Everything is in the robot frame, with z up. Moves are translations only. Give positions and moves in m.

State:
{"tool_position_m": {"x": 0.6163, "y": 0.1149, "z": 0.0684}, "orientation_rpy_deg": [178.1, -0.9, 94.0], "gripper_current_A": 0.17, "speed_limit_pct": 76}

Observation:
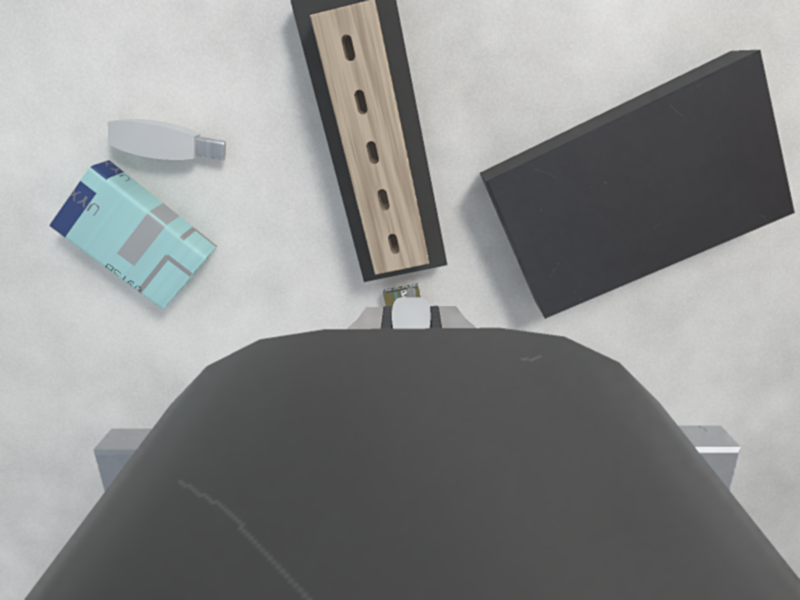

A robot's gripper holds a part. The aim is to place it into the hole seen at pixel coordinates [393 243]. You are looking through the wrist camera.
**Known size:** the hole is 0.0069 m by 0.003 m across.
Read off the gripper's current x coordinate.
0.6163
